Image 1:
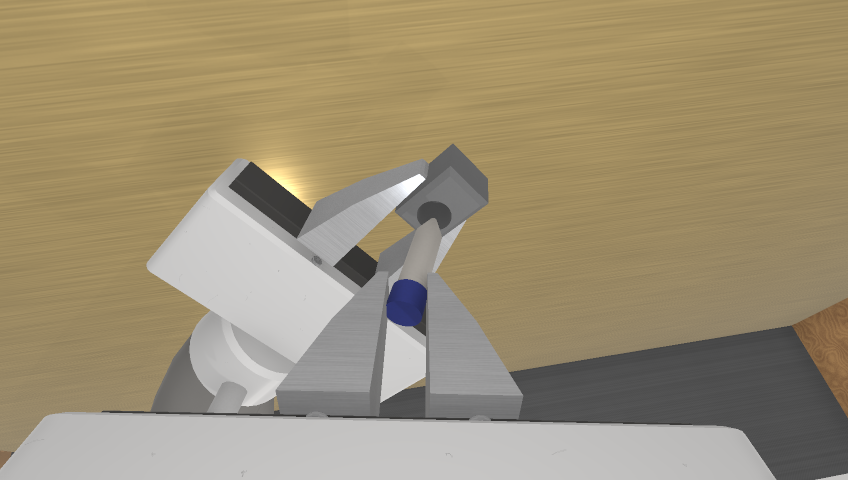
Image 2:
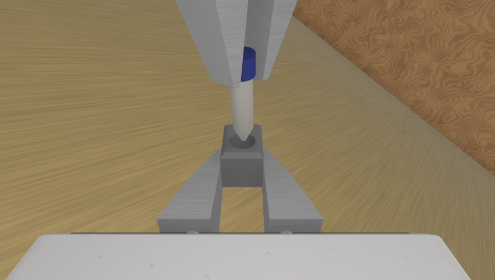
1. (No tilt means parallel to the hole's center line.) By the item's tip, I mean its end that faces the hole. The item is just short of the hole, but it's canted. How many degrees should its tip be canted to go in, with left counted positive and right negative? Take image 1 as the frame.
+6°
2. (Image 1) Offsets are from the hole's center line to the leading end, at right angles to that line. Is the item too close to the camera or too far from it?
Too far
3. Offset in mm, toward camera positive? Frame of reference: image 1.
-1.0 mm
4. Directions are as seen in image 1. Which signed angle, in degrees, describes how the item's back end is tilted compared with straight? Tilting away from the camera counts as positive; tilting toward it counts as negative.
+6°
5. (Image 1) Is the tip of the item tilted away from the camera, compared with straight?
No
